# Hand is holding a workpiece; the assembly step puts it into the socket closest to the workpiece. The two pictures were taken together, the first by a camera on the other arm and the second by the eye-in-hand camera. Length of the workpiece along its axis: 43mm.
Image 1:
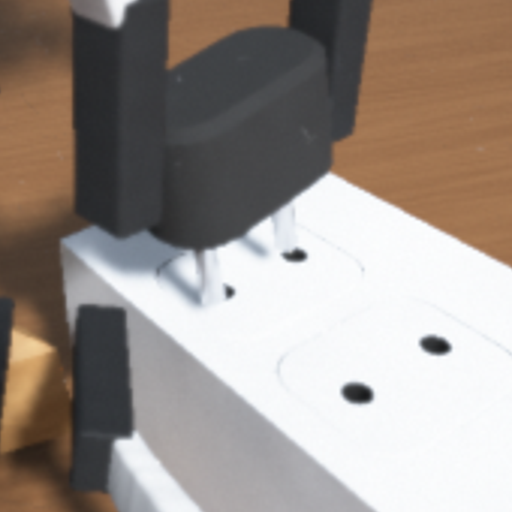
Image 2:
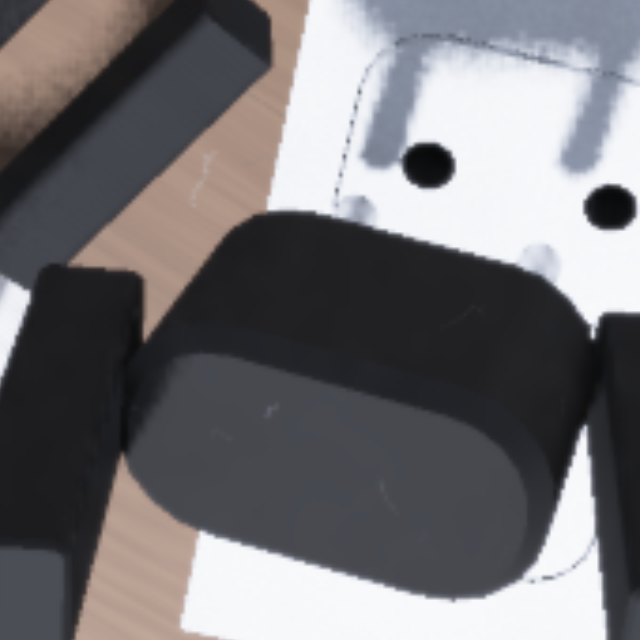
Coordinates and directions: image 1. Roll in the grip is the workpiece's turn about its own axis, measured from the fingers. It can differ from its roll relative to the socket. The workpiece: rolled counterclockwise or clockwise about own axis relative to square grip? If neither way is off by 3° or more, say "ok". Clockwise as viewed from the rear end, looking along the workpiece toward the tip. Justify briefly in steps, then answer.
Across its tip, its midline runs from [205, 305] to [294, 239]
Square in the fingers, that would run from [208, 307] to [291, 238]
So it's rolled about 4° clockwise
So: Clockwise
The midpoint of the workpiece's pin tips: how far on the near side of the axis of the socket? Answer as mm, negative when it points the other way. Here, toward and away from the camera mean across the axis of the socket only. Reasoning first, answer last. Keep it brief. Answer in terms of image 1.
Image 1: tip at [250, 271], socket at [258, 273]
Image 2: tip at [449, 235], socket at [519, 186]
Let g be the gap along the axis, d the offset away from image 1's camera, and s the offset to the right in image 1
s ≈ -1.5 mm
In image 1 it looks 0.2 mm out along the axis: 0.8 g + 0.6 d = 0.2
In image 2 it looks 5.6 mm out along the axis: 0.47 g - 0.56 d + 0.68 s = 5.6
Solving: g = 5.6 mm, d = -7.1 mm
So: 7.1
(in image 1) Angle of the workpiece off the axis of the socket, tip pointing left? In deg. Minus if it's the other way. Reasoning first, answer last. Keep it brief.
Tip at [250, 271]
30 mm back along its center line: [231, 139]
If it were straight, that would be at [253, 128]
The difference has a component of 21.8 px left
At about 6.04 px/mm, that's 21.8 / 6.04 = 3.6 mm
Its rear end leans asin(3.6 / 30) = 7° that way, so its tip points right
So: -7
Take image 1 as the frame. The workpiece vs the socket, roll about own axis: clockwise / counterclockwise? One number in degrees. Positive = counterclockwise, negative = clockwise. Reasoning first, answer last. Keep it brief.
Across its tip, its midline runs from [205, 305] to [294, 239]
Matched to the socket, that would run from [202, 303] to [296, 241]
So it's rolled about 3° counterclockwise
So: 3
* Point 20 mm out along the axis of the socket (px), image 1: [261, 185]
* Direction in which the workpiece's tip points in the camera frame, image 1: [0.20, 0.80, 0.57]
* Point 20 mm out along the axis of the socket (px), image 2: [509, 289]
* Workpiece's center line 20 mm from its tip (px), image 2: [397, 335]
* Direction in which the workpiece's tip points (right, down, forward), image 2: [0.22, -0.35, 0.91]
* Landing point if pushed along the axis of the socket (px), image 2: [453, 208]
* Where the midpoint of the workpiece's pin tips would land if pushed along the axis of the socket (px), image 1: [250, 295]
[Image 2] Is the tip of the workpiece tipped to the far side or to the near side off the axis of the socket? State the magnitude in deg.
1° to the far side
